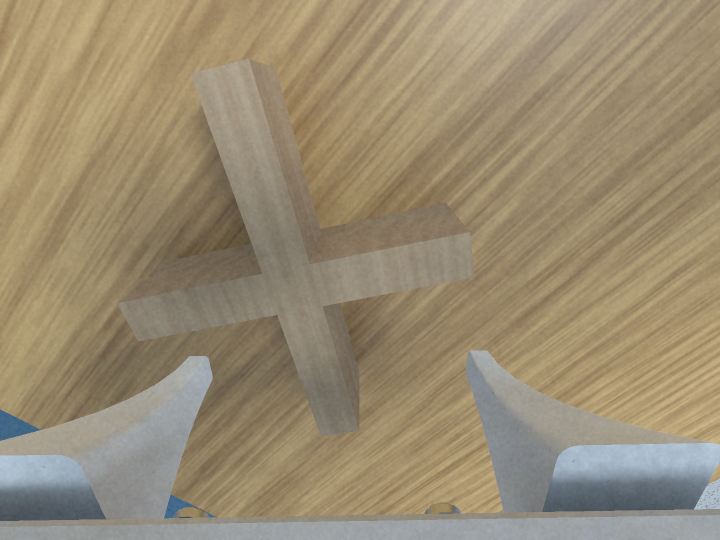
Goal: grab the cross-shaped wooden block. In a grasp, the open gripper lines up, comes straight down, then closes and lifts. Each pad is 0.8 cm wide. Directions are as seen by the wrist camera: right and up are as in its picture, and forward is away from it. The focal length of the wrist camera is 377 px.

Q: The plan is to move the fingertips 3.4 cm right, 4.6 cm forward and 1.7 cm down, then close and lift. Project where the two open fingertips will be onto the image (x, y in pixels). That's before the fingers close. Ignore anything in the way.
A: (344, 380) and (519, 377)

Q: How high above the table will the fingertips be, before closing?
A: 1.8 cm

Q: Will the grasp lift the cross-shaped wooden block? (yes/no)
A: no

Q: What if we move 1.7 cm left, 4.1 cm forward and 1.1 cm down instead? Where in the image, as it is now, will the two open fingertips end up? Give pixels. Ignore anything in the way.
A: (209, 368) and (391, 365)

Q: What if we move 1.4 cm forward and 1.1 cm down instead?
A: (228, 391) and (453, 386)

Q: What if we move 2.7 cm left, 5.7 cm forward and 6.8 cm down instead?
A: (200, 493) and (362, 490)

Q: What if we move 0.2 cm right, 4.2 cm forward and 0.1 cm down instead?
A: (259, 339) and (440, 336)
